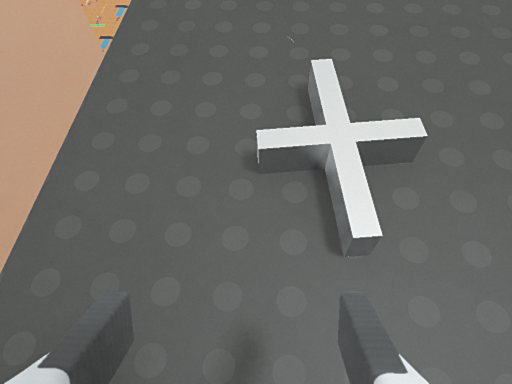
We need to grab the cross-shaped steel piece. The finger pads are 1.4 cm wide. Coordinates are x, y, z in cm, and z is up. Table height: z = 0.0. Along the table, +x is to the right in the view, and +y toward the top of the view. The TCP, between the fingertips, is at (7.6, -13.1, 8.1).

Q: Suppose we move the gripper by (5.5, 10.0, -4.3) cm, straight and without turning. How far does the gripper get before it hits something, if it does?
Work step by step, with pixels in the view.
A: Path of the gripper's tip: (234, 317) to (349, 142)
Height above the table: 8.1 cm to 3.8 cm
Nothing is in the way.
Answer: All the way

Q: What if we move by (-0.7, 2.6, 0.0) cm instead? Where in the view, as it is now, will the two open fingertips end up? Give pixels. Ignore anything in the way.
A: (125, 235) and (306, 236)

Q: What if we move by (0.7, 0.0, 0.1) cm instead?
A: (154, 316) and (362, 318)

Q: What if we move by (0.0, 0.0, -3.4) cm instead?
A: (161, 337) and (322, 339)
